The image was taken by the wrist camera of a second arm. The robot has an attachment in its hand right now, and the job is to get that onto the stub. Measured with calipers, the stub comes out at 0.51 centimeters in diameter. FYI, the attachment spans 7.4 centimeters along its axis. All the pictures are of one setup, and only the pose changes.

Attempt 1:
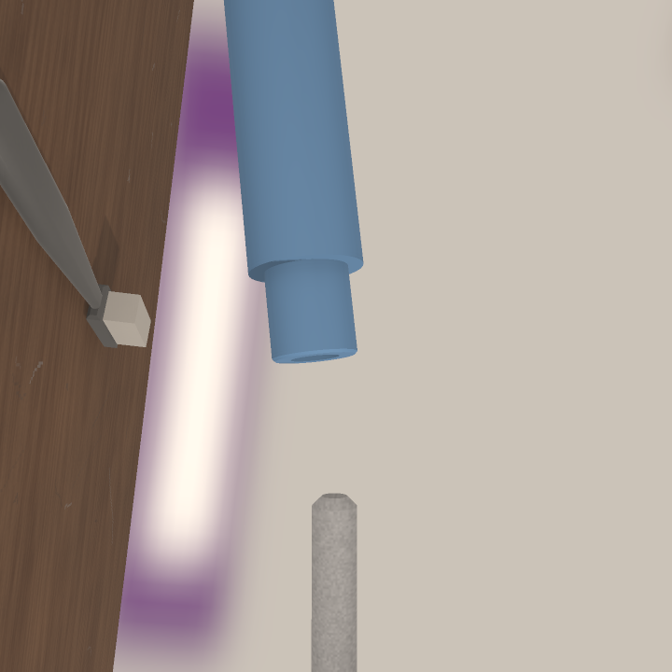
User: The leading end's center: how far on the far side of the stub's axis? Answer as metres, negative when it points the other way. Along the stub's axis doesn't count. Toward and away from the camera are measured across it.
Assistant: -0.0034

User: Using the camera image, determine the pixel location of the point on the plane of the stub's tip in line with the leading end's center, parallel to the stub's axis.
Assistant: (314,502)

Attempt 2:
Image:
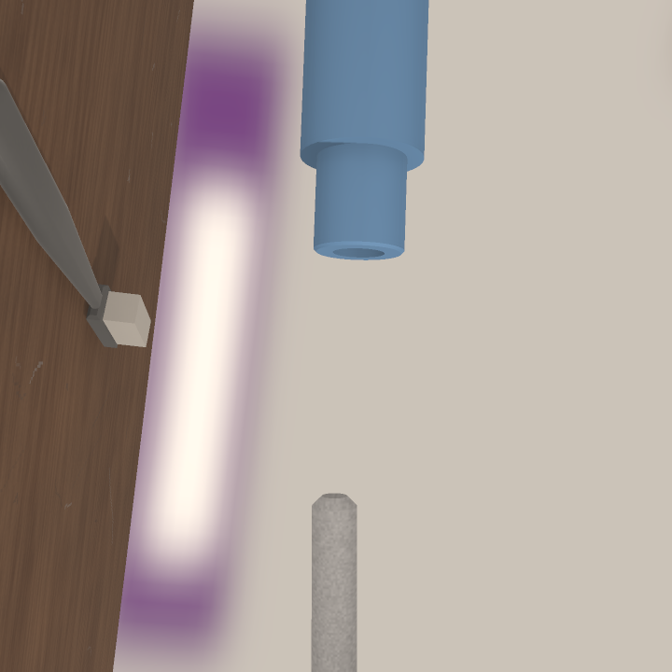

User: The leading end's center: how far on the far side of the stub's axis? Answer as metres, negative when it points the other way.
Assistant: -0.0079

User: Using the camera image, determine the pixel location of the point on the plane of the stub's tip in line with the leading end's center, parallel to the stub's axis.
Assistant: (358,512)

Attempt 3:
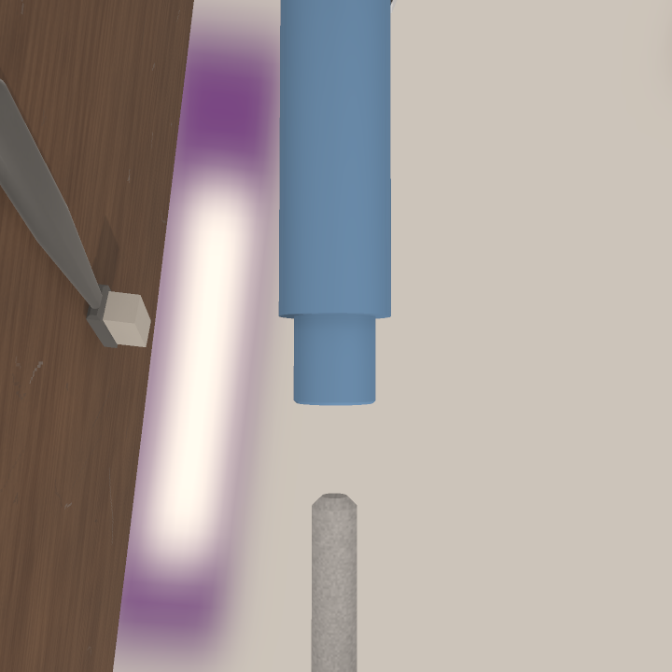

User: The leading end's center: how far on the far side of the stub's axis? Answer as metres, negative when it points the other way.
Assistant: 0.0000

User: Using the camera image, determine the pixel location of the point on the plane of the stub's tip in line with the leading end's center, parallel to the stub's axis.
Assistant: (334,495)

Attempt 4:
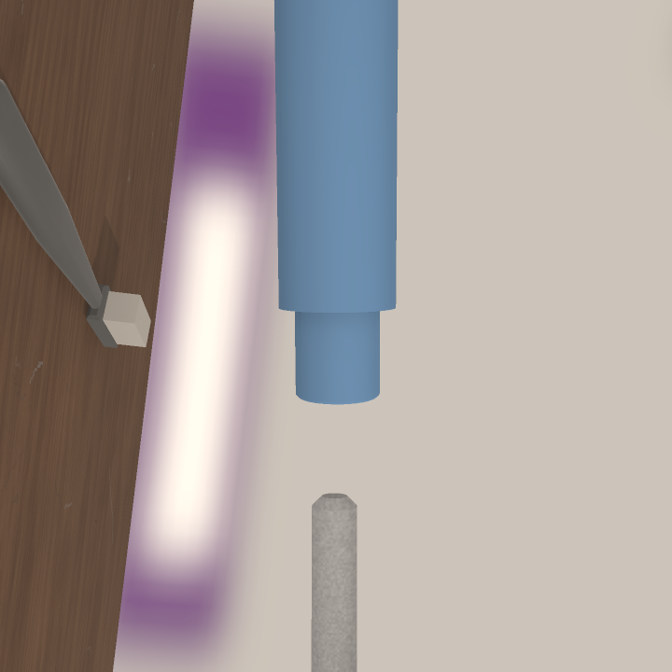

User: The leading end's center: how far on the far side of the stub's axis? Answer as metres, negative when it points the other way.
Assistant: -0.0016

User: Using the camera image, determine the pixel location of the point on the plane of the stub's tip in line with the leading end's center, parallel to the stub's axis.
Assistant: (337,498)

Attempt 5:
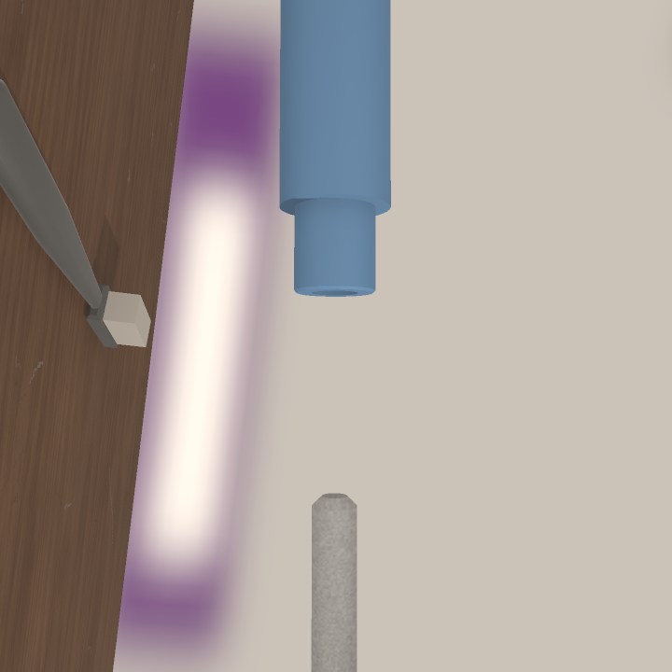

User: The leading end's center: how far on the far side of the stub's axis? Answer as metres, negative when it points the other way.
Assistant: 0.0000

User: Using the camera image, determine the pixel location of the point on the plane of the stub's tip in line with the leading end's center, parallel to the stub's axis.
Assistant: (334,495)
